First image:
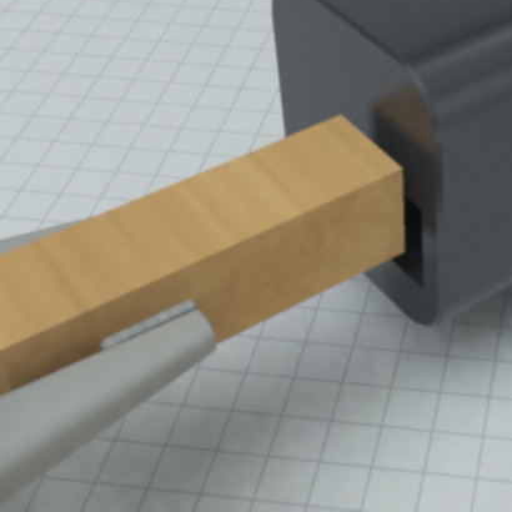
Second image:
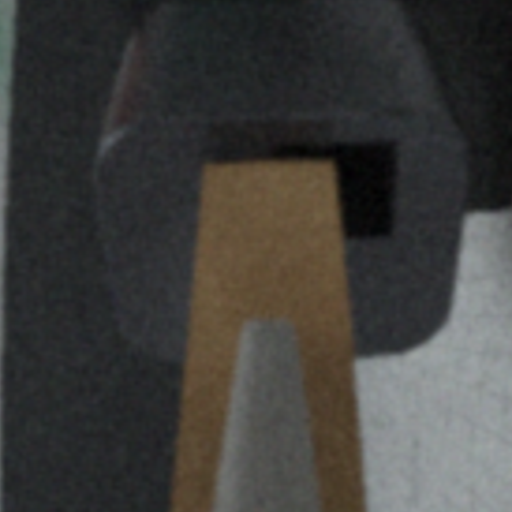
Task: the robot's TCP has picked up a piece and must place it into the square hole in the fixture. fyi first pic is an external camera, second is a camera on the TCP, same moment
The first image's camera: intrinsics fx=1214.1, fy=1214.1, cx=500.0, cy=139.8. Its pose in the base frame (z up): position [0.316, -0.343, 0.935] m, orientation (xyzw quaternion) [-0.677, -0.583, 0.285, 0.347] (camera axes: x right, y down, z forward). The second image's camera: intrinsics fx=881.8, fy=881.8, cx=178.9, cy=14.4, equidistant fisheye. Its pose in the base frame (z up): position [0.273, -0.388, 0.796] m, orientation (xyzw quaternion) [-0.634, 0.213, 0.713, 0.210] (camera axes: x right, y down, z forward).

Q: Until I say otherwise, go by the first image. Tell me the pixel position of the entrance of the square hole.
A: (392, 223)
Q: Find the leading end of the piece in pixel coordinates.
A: (372, 183)
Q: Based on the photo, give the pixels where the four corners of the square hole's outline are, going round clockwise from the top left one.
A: (360, 156), (421, 210), (423, 290), (365, 235)
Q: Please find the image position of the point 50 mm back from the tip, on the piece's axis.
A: (111, 301)
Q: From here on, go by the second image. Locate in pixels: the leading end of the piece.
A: (269, 213)
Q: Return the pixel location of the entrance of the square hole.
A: (335, 193)
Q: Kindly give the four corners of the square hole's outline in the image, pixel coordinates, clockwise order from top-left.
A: (272, 145), (399, 139), (392, 237), (275, 242)
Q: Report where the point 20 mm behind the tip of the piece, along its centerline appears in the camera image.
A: (269, 301)
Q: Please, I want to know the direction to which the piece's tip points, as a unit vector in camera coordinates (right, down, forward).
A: [0.08, -0.43, 0.90]
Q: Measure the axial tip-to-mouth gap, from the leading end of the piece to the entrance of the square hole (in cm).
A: 0.3 cm
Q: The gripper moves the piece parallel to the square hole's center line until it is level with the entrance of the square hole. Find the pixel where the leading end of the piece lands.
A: (269, 200)
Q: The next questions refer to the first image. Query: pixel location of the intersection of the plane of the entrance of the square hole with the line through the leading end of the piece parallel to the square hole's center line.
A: (387, 176)
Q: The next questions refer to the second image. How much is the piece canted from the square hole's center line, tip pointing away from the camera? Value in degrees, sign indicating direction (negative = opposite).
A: 0
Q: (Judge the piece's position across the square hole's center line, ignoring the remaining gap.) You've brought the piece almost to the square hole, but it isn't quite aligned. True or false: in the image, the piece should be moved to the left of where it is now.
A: False
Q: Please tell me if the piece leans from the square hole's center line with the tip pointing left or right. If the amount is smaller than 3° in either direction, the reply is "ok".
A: ok
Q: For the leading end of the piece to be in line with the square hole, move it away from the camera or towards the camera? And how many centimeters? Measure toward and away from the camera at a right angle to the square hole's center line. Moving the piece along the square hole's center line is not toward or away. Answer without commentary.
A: 0.0 cm
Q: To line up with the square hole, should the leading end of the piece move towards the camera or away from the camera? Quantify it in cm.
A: 0.0 cm
